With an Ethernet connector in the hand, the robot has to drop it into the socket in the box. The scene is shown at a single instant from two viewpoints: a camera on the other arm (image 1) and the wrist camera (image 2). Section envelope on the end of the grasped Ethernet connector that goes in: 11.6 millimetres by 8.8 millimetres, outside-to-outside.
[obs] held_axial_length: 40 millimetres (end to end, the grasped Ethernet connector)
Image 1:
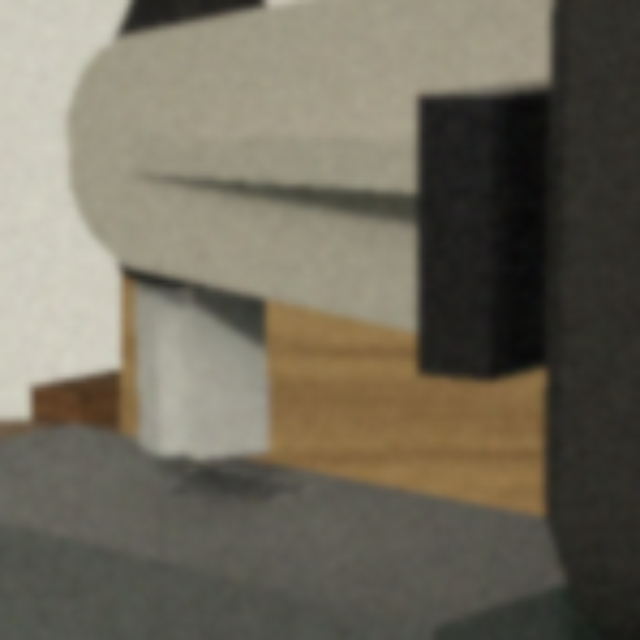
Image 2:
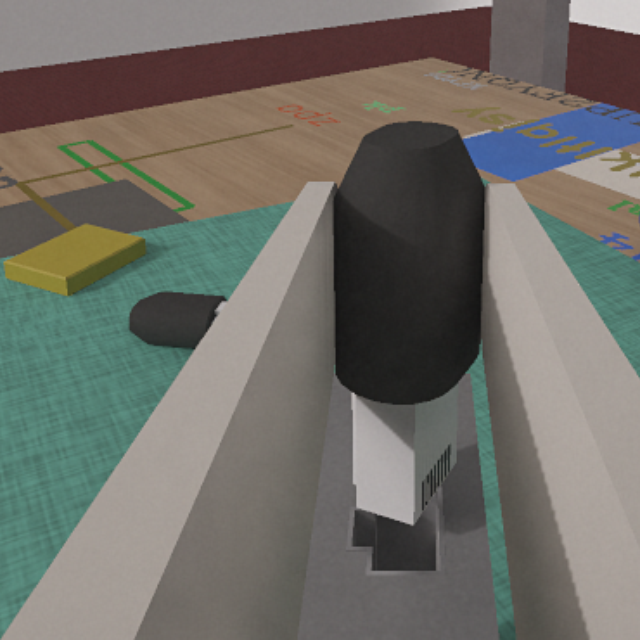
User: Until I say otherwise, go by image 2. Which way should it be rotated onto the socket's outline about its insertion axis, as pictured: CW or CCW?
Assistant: CCW
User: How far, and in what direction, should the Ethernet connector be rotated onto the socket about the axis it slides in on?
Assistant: 25 degrees counterclockwise
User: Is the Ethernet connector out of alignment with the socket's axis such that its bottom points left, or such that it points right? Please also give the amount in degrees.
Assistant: 0°
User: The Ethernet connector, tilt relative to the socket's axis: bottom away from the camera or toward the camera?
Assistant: toward
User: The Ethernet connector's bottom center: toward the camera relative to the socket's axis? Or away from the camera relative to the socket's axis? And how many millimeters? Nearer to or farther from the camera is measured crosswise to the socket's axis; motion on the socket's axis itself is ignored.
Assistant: away, 3.2 mm
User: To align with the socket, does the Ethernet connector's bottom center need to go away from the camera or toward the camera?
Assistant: toward
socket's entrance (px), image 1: (233, 484)
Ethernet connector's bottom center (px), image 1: (208, 447)
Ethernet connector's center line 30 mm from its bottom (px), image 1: (198, 94)
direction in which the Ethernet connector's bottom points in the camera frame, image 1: [0.06, 0.94, 0.35]
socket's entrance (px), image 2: (406, 528)
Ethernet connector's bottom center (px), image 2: (408, 486)
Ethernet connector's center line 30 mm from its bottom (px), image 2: (410, 228)
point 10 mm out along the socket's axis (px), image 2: (407, 449)
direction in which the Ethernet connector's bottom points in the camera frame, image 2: [-0.01, 0.96, 0.26]
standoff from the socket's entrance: 2.8 mm
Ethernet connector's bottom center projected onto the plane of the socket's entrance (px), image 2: (408, 507)
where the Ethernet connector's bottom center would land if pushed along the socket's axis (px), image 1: (208, 478)
